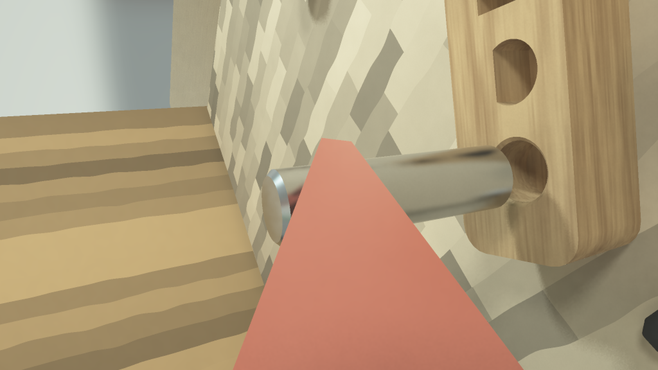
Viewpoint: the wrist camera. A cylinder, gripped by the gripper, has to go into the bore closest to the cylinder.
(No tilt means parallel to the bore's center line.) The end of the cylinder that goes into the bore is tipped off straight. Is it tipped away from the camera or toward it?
toward
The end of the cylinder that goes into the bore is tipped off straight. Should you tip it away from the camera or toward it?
away
